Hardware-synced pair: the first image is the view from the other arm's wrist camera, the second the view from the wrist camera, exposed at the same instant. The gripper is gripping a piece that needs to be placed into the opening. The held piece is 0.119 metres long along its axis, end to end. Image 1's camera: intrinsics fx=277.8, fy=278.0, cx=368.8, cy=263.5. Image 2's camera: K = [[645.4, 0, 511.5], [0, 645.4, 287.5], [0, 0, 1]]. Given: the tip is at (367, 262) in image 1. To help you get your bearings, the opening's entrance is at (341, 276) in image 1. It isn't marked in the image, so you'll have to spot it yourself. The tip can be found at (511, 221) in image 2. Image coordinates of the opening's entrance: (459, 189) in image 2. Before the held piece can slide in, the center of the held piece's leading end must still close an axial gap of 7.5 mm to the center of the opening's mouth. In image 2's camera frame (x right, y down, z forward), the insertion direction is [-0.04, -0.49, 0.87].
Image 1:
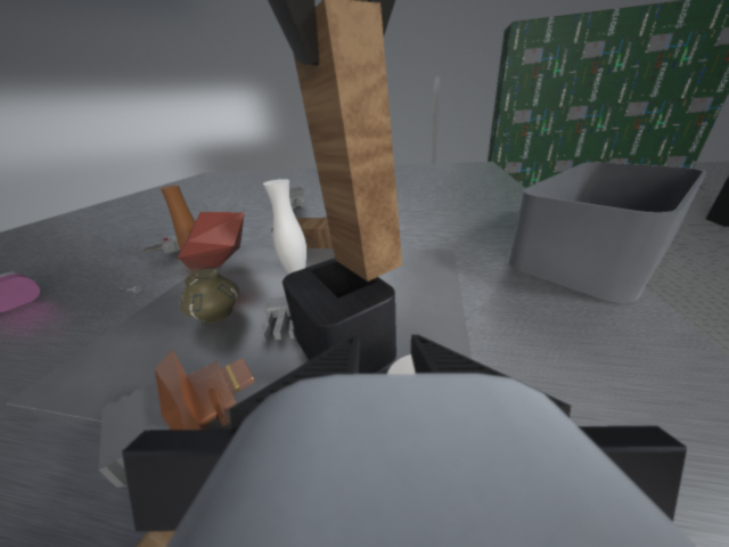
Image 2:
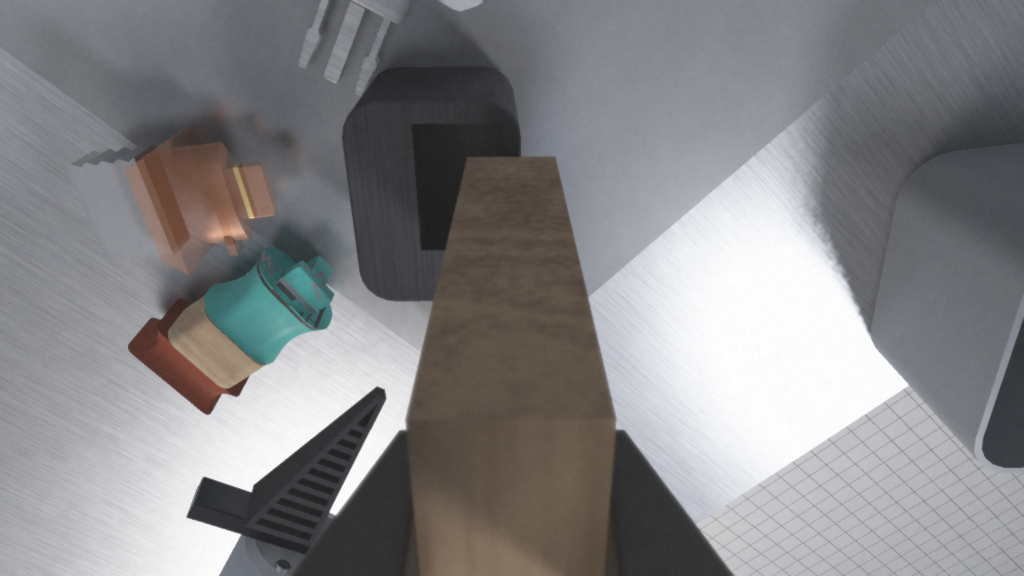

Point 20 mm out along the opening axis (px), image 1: (337, 247)
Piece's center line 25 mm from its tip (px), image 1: (361, 224)
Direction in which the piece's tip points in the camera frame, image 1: [0.13, 0.88, 0.45]
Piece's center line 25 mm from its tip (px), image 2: (511, 255)
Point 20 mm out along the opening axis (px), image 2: (457, 216)
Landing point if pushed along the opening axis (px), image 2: (511, 211)
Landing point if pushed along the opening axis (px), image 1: (367, 272)

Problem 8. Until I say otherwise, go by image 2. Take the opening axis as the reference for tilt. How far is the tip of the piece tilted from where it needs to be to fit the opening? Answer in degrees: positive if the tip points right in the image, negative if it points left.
+2.1°

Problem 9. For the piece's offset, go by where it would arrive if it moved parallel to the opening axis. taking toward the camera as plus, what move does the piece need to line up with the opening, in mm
+7.0 mm

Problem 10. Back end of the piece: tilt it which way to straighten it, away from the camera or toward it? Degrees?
Away from the camera, 3.3°

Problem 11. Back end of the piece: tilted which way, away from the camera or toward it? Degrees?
Toward the camera, 3.3°

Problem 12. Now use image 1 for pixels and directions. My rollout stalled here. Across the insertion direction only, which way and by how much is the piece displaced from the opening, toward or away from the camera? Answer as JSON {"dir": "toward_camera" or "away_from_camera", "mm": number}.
{"dir": "away_from_camera", "mm": 0.7}

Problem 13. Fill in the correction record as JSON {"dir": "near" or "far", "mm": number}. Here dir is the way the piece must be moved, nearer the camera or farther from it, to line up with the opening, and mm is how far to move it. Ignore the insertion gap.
{"dir": "near", "mm": 0.7}
